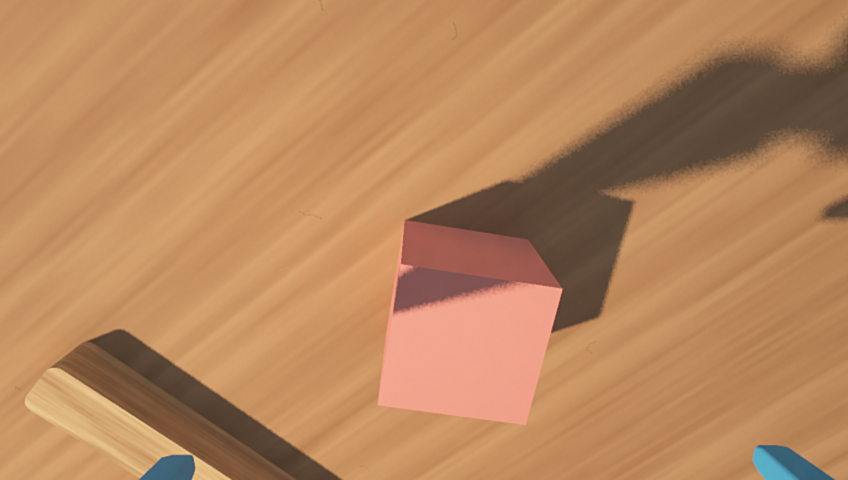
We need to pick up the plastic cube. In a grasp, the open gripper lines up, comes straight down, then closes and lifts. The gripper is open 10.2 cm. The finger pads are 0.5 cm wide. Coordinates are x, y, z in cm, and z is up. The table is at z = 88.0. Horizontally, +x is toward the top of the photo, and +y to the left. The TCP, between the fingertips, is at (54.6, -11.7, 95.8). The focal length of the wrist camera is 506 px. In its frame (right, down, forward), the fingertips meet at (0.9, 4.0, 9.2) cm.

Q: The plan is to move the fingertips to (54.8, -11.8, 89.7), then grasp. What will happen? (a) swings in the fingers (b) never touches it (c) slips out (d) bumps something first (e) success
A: e

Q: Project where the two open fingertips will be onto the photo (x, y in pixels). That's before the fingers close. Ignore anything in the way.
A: (285, 308) and (628, 304)

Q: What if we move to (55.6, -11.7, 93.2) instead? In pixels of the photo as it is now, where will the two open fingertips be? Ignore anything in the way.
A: (237, 342) and (689, 336)

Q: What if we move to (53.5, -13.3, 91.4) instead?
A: (328, 378) and (701, 373)

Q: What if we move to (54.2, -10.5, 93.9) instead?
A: (179, 416) and (643, 409)

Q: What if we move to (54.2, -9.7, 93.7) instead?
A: (147, 411) and (600, 404)

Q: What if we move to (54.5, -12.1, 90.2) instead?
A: (290, 325) and (644, 320)
